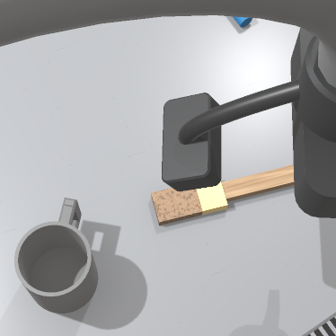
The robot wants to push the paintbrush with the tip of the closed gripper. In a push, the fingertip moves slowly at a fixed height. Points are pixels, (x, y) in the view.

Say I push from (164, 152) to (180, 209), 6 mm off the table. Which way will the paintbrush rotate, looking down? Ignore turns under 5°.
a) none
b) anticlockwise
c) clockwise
b

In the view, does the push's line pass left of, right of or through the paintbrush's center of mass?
Left of it

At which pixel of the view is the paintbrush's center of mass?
(220, 193)

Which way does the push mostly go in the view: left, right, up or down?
down
